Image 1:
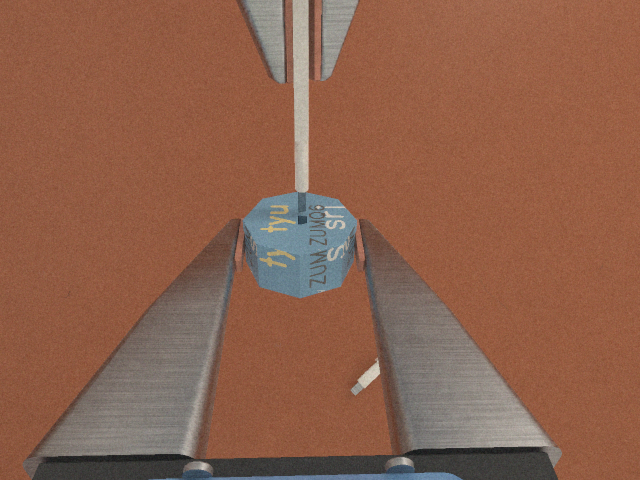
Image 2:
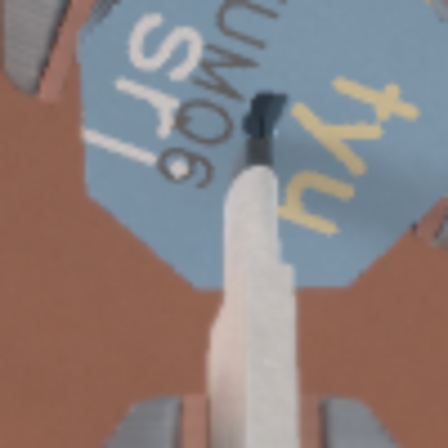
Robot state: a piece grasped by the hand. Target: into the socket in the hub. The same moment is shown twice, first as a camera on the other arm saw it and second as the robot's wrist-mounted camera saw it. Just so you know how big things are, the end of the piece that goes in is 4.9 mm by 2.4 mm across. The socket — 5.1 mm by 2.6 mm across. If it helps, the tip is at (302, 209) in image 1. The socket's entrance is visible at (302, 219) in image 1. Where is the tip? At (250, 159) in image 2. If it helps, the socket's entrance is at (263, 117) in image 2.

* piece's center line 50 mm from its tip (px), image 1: (300, 30)
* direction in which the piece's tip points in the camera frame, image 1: [-0.01, 0.88, 0.48]
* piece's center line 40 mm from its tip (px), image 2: (251, 437)
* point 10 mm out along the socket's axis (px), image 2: (269, 161)
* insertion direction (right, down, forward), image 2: [-0.09, -0.53, 0.85]
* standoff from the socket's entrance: 2 mm
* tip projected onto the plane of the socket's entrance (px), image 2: (250, 152)
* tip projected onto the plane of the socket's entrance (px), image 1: (302, 213)
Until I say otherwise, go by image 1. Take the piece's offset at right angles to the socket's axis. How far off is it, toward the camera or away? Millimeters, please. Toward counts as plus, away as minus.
-3 mm
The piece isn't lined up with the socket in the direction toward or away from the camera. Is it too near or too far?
Too far
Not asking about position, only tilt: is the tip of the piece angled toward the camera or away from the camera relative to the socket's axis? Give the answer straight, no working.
toward
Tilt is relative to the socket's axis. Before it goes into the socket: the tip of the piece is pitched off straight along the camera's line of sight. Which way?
Toward the lens
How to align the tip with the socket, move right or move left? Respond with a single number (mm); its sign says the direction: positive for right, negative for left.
0
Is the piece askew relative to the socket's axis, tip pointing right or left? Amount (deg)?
right, 1 degree
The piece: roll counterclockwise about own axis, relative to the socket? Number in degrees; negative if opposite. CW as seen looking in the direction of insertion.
1
